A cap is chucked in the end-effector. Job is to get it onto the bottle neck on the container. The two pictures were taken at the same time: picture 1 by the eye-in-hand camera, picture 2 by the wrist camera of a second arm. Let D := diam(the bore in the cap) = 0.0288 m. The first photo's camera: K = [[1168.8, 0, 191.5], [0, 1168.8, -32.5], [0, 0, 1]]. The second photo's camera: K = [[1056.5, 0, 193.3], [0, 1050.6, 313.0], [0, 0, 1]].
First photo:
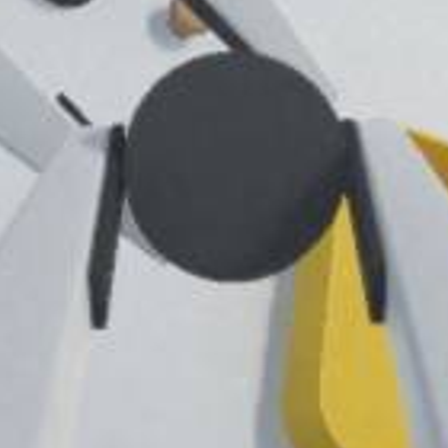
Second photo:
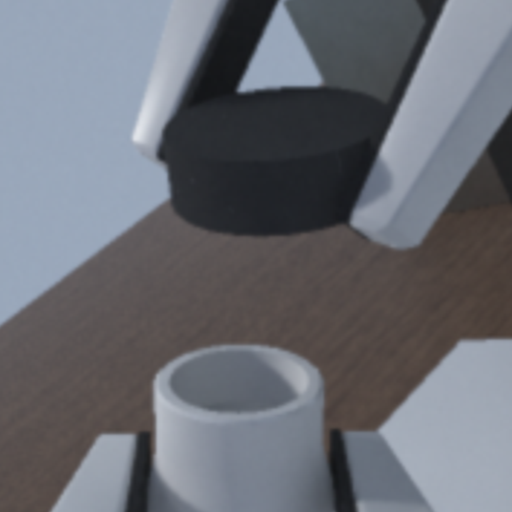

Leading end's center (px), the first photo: (231, 173)
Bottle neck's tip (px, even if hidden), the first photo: (233, 144)
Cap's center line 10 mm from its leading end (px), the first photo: (235, 160)
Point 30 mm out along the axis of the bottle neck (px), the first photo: (246, 126)
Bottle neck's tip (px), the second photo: (238, 379)
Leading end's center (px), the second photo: (280, 191)
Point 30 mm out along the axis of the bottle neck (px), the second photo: (235, 199)
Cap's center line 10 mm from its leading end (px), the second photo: (275, 127)
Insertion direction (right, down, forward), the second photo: [0.03, 0.92, 0.40]
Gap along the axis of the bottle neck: 30.1 mm
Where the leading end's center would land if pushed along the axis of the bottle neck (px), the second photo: (279, 369)
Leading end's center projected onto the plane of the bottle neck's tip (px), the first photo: (221, 185)

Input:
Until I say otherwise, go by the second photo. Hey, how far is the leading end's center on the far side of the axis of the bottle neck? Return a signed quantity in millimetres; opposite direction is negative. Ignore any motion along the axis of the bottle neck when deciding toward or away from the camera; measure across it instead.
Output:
3.7

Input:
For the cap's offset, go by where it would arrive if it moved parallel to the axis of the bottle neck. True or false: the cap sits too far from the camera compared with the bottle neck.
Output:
True

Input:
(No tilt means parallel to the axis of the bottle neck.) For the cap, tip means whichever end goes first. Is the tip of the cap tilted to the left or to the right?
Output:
The tip is tilted to the right.

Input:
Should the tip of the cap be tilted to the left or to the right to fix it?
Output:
The tip should be tilted to the left.

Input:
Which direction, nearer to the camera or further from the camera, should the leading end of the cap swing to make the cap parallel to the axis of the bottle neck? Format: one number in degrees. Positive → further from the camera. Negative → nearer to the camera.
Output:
-5
